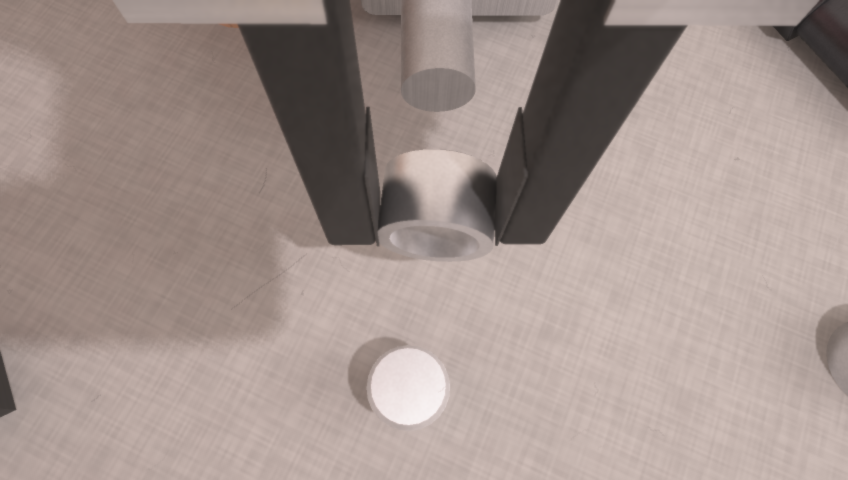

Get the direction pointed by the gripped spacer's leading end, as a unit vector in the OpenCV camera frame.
[0.10, -0.93, 0.34]
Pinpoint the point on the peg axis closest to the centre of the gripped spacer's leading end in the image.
(440, 180)
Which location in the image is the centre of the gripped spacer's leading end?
(440, 176)
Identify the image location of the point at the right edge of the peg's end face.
(475, 90)
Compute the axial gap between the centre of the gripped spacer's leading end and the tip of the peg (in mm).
25.8
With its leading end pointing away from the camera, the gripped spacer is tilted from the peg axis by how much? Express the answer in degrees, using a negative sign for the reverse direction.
+0.7
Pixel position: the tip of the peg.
(438, 91)
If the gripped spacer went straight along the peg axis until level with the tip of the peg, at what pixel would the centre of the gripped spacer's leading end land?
(438, 85)
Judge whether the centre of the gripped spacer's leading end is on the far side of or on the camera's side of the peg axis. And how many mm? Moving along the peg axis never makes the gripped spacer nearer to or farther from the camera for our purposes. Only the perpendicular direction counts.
2.5 mm to the camera's side
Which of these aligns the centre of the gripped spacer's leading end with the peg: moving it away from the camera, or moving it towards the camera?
away
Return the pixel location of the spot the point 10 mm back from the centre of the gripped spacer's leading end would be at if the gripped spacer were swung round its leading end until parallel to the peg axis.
(441, 214)
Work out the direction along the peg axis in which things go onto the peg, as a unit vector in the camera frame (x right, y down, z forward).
[-0.01, -0.94, 0.34]
